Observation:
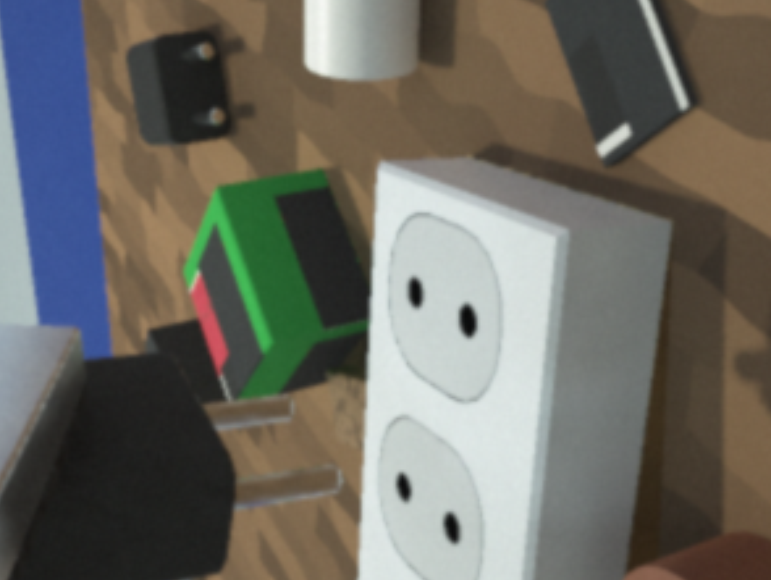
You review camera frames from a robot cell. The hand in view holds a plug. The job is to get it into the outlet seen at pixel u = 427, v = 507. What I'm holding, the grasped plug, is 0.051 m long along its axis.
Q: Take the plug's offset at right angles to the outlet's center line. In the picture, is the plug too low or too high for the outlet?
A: It's too high in the picture.
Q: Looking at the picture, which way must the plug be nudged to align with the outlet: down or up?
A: Down
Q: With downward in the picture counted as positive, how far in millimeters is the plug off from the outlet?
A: -15.0 mm
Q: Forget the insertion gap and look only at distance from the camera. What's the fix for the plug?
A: Move it away from the camera.
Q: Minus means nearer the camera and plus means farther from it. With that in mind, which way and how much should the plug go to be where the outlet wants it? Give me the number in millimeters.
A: +35.9 mm
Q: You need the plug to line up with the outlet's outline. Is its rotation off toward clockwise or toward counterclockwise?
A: It's off toward clockwise.
